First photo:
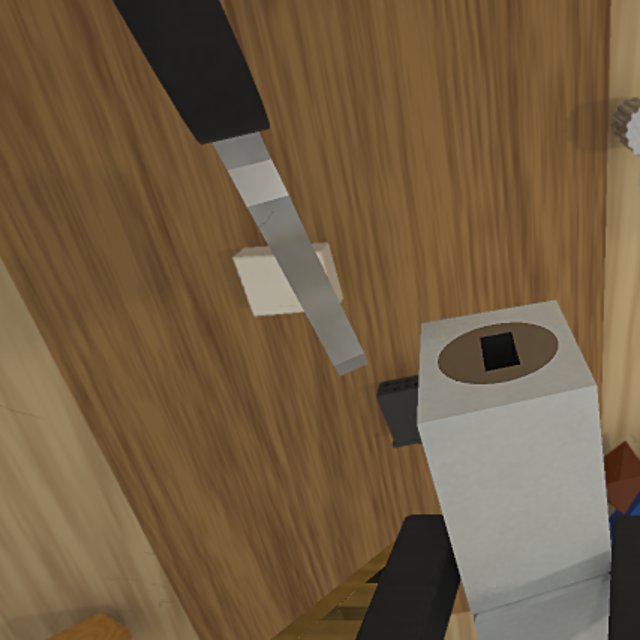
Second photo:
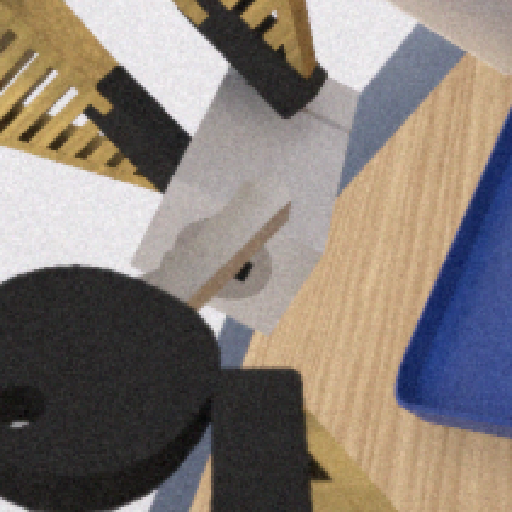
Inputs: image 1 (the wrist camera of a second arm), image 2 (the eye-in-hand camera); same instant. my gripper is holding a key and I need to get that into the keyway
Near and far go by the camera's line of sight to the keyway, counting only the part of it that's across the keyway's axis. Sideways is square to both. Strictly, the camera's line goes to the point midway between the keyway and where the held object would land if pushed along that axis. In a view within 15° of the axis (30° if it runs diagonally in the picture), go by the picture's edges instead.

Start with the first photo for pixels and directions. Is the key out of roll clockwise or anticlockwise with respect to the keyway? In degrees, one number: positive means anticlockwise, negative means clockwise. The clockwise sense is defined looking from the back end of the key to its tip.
19.4
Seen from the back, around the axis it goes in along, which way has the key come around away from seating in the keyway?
Counterclockwise
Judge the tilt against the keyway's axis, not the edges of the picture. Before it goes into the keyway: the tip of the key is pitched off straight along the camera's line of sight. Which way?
Away from the lens
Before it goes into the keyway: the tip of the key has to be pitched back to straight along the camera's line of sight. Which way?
Toward the lens
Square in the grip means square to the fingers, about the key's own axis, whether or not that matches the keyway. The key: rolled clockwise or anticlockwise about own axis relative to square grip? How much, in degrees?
6.9° clockwise
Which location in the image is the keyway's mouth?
(499, 350)
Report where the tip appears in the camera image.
(351, 363)
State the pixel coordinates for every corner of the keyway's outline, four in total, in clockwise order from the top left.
(479, 337), (511, 331), (520, 364), (485, 371)
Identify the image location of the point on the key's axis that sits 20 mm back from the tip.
(262, 189)
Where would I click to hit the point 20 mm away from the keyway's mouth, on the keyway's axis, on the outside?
(464, 160)
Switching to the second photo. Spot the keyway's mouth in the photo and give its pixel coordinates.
(222, 259)
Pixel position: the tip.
(275, 188)
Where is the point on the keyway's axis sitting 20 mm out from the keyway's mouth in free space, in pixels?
(175, 384)
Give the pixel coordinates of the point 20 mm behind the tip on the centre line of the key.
(183, 272)
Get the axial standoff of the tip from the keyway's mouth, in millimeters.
1.2
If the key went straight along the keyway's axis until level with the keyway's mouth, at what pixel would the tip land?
(277, 182)
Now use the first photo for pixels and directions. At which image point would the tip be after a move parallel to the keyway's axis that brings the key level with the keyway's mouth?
(354, 373)
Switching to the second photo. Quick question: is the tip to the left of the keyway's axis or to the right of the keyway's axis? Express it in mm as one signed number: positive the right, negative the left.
3.1
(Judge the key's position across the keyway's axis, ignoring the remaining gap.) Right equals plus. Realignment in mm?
-3.1 mm
